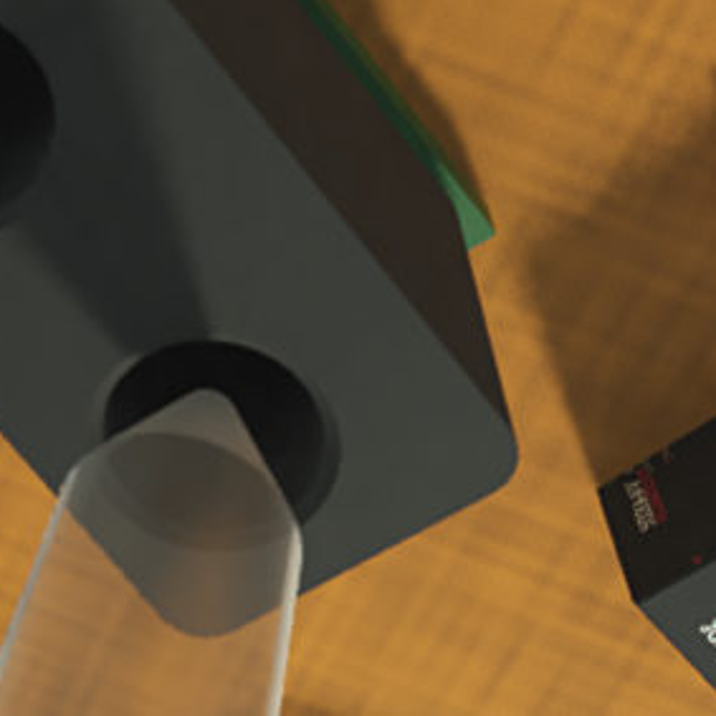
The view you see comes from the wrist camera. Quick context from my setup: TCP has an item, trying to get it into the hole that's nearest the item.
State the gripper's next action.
Swing the item's tail end 6.3° right, pivoting on its tip. Move the item 0.6 mm right and 5.1 mm to the far side. Then push it straight in.
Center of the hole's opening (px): (211, 445)
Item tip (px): (208, 413)
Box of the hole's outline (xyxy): [100, 348, 325, 538]
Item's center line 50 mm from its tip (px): (134, 699)
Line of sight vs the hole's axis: 34.1°
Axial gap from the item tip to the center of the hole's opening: 0.5 mm
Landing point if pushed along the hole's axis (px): (208, 411)
